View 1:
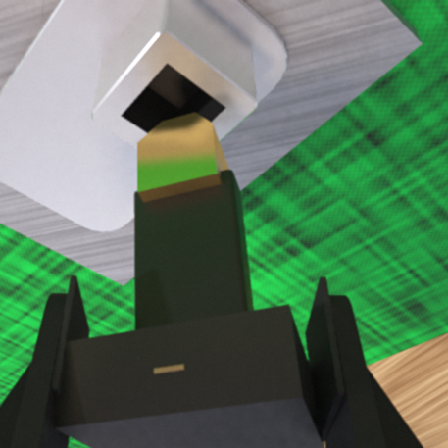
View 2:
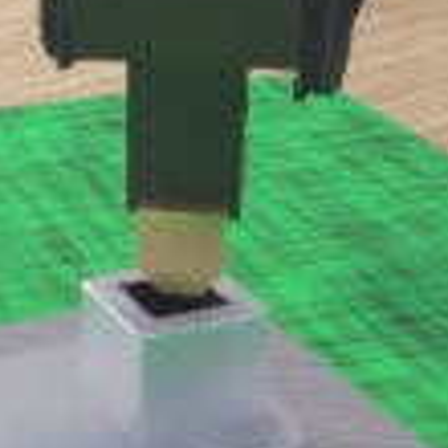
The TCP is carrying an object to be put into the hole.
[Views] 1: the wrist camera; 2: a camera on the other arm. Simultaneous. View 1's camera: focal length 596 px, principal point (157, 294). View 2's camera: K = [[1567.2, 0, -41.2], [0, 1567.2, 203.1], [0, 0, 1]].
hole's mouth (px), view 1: (172, 111)
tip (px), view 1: (183, 128)
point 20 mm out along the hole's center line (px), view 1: (169, 177)
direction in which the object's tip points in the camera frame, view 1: [-0.02, -0.88, 0.47]
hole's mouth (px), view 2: (173, 294)
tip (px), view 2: (182, 282)
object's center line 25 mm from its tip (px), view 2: (185, 160)
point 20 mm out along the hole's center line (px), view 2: (176, 189)
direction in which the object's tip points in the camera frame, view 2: [0.06, 0.84, 0.54]
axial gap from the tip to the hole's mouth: 3.4 mm
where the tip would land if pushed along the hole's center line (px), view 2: (181, 300)
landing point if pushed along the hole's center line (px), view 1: (184, 118)

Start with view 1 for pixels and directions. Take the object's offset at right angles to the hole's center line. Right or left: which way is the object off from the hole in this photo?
It's off to the right.

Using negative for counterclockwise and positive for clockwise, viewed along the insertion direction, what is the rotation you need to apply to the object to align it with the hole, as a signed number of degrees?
-33°

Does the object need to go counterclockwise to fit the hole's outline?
Yes

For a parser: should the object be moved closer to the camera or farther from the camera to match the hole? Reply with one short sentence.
It should be moved closer to the camera.

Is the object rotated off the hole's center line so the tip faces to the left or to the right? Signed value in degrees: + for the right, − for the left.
-4

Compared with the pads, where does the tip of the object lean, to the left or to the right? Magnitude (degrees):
3 degrees left

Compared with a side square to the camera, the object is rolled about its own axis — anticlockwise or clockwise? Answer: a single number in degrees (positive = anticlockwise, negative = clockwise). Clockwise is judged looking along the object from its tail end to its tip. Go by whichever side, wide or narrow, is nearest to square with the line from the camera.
14

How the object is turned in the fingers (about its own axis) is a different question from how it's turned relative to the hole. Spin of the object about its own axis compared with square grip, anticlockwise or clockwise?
anticlockwise

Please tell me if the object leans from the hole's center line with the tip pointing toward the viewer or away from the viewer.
toward

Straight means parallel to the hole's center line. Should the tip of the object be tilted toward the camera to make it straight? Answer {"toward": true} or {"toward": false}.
{"toward": false}

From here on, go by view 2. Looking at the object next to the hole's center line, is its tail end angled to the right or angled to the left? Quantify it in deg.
0 degrees

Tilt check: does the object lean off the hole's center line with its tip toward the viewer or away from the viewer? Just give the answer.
away

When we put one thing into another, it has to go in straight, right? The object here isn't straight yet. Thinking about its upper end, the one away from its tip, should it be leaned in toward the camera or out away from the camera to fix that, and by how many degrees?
Out away from the camera, 10 degrees.

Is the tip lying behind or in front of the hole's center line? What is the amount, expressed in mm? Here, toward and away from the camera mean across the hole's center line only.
2.3 mm in front

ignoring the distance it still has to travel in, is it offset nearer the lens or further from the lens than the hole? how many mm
nearer the lens, 2.3 mm
